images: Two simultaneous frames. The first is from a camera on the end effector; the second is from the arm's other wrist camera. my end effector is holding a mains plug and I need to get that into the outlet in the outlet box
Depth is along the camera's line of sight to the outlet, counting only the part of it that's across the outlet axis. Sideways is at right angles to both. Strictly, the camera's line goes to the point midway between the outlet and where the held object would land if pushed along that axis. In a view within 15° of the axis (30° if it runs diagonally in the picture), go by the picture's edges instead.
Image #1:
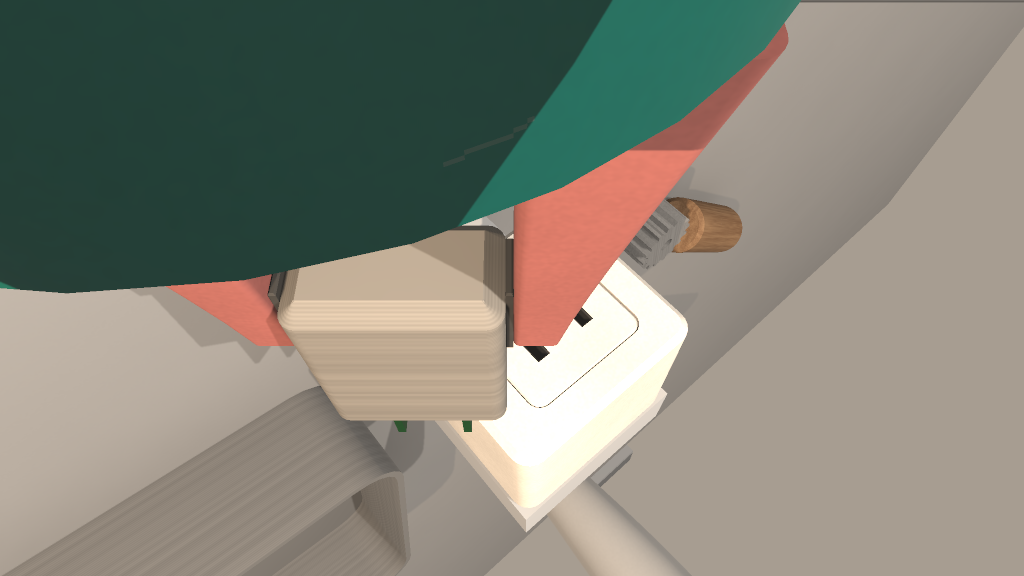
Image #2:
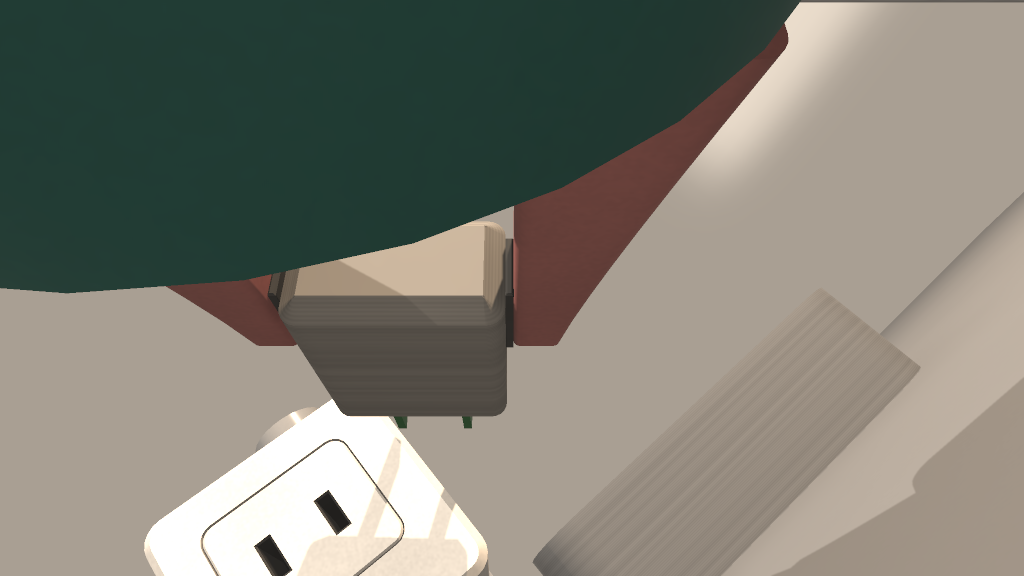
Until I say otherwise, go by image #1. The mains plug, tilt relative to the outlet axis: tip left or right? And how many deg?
Left, 1 deg
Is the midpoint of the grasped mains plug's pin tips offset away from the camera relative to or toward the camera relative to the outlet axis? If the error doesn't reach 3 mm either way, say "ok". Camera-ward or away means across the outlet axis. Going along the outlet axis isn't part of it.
Toward
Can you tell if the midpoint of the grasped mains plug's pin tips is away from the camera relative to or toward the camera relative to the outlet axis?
Toward
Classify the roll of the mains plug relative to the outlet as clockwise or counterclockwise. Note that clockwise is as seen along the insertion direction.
Clockwise
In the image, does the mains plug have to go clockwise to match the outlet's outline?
No.
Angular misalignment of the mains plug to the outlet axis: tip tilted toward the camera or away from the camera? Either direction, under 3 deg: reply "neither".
neither
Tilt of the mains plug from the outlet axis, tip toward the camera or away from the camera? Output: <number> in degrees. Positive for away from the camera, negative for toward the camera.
-1
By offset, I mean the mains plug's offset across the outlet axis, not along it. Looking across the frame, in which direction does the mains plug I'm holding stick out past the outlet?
To the left.
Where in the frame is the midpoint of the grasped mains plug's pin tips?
[436, 417]
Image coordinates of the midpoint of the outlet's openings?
[553, 327]
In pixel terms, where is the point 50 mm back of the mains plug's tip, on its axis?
[399, 289]
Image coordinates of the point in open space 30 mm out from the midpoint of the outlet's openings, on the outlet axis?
[559, 254]
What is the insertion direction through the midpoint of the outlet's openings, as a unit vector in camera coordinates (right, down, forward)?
[0.02, 0.49, 0.87]
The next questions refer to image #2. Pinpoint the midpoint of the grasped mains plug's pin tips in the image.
[436, 413]
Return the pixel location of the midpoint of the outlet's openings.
[303, 534]
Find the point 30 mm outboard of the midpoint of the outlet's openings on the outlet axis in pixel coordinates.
[252, 493]
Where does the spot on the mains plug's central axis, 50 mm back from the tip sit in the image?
[399, 285]
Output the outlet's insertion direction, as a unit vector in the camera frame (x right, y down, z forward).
[-0.02, 0.52, 0.85]
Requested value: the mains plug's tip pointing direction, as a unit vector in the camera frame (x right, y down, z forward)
[0.00, 0.50, 0.86]
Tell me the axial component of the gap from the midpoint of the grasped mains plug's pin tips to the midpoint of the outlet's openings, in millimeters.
5.1 mm
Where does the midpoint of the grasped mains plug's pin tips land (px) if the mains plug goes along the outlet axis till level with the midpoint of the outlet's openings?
[438, 422]
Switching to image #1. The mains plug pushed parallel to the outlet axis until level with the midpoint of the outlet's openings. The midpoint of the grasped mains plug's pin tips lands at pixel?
[439, 425]
